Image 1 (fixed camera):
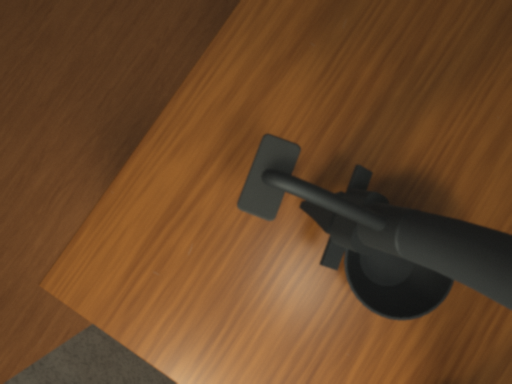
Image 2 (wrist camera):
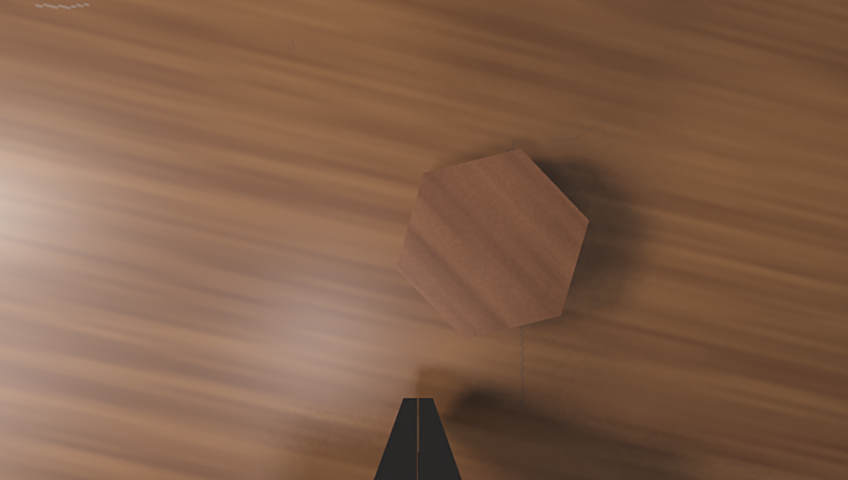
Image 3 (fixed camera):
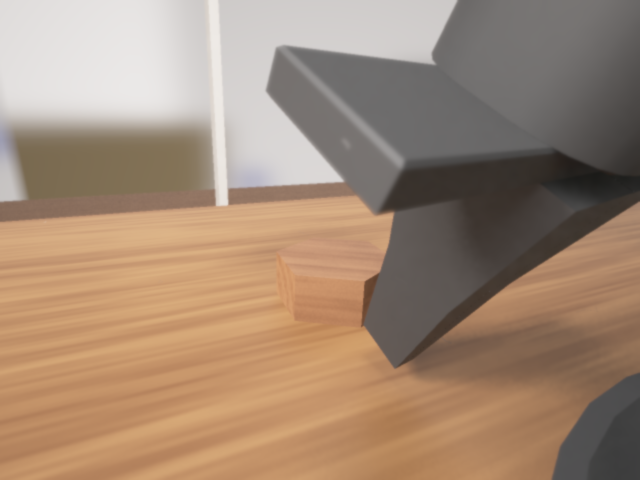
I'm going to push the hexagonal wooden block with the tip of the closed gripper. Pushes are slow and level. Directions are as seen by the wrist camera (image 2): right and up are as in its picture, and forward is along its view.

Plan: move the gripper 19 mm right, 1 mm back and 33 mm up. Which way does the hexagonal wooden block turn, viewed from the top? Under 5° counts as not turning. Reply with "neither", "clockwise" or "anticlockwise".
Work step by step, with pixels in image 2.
The push goes from (418, 414) to (485, 295).
In image 2, it goes mostly up.
The center of mass is at (487, 243).
The push's line passes right of the center of mass.
Pushing up, right of the center of mass, turns it counterclockwise.
Answer: anticlockwise

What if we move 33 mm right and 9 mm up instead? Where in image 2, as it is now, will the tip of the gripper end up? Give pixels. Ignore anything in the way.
(539, 383)
